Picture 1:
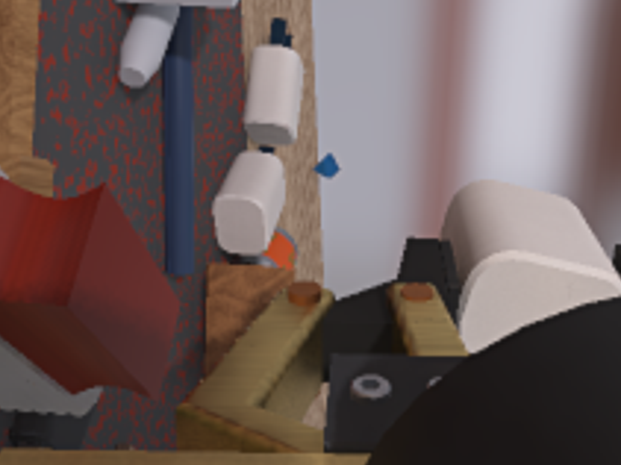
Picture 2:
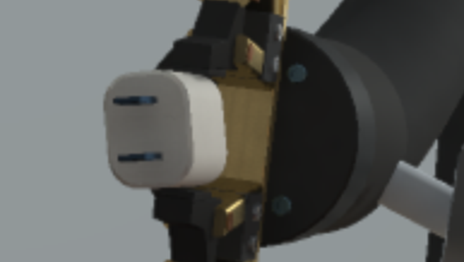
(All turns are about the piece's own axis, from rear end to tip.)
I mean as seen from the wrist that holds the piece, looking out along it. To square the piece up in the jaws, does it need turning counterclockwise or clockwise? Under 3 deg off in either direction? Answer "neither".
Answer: counterclockwise
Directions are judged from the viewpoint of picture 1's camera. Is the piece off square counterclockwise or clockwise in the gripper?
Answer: clockwise
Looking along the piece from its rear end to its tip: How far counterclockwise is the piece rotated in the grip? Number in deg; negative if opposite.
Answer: -12
